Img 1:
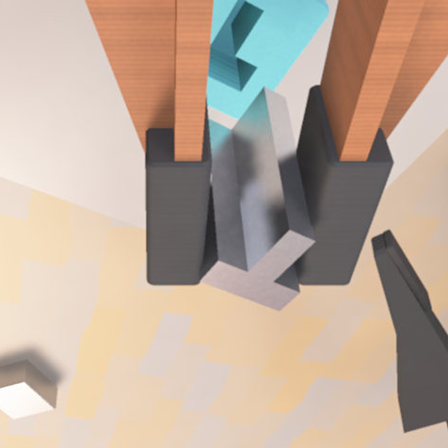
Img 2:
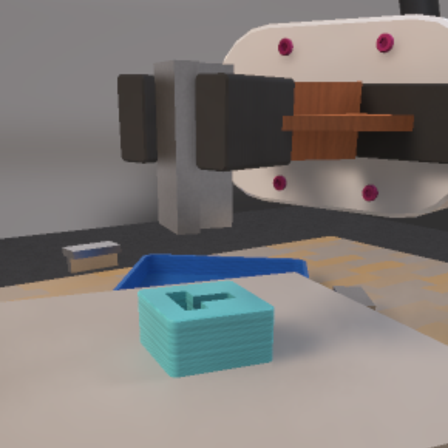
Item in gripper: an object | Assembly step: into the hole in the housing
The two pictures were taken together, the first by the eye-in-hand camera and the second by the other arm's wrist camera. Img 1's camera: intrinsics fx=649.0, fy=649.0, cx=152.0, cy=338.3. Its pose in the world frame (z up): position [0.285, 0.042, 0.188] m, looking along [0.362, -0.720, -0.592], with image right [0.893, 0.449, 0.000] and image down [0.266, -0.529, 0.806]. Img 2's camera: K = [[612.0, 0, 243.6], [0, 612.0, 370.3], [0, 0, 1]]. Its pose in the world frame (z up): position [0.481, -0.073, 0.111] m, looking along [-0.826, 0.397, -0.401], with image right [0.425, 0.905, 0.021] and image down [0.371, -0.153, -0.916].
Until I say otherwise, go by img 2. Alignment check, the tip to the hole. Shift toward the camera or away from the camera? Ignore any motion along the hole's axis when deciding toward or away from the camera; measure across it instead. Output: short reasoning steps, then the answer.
Img 2: tip at [198, 226], hole at [203, 298]
Img 1: tip at [249, 125], hole at [228, 41]
Let g be the gap along the axis, d the offset away from img 2's camera, and s the offset to the right in img 2
s ≈ -1.2 mm
In img 2 it looks 17.8 mm out along the axis: 0.96 g + 0.29 d = 17.8
In img 1 it looks 15.1 mm out along the axis: 0.49 g - 0.76 d - 0.43 s = 15.1
Solving: g = 20.4 mm, d = -6.1 mm
So: away

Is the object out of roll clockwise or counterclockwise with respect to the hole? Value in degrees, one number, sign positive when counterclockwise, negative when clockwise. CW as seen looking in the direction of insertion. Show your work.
Across its tip, its midline runs from [167, 228] to [228, 225]
Matched to the hole, that would run from [168, 228] to [228, 225]
So it's rolled about 2° clockwise
So: -2
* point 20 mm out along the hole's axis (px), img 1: [236, 99]
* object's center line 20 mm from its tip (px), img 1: [259, 196]
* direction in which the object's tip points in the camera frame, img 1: [0.00, -0.81, 0.59]
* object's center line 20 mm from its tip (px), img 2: [198, 141]
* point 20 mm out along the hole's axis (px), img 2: [203, 224]
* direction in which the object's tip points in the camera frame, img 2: [-0.02, 0.92, 0.40]
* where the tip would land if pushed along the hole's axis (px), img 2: [199, 304]
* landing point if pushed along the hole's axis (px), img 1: [240, 65]
